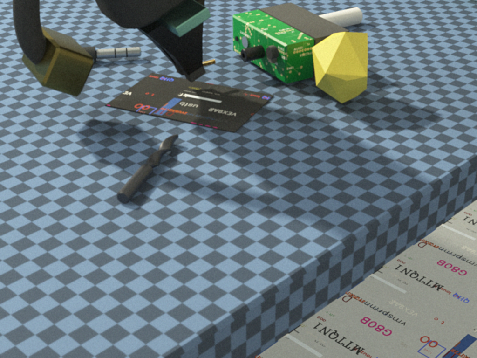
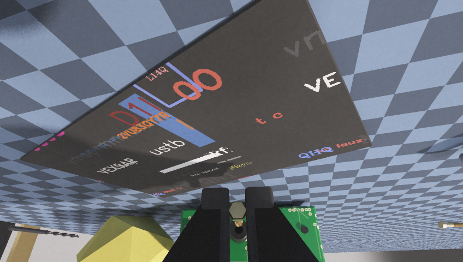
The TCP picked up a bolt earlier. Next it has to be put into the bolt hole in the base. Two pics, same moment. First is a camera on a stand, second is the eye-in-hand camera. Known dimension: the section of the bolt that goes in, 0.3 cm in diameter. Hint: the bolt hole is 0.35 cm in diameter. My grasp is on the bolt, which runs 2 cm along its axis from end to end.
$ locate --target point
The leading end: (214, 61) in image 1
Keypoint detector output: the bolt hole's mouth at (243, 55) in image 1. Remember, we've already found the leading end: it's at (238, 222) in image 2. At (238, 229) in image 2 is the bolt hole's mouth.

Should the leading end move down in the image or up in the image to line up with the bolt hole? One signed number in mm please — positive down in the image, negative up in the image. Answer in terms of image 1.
0

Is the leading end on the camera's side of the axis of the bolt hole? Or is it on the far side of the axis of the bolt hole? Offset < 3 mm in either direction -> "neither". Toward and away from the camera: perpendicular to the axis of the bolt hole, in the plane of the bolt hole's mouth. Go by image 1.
neither

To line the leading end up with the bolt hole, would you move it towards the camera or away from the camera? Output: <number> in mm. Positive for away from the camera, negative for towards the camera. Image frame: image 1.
0
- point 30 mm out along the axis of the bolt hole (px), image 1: (201, 65)
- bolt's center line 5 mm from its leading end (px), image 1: (207, 63)
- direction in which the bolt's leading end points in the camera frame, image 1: [0.86, -0.26, 0.45]
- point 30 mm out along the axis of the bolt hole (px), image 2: (238, 215)
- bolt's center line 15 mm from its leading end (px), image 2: (237, 213)
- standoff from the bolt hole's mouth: 21 mm
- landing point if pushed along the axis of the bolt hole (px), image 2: (238, 230)
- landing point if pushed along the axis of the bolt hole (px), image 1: (243, 54)
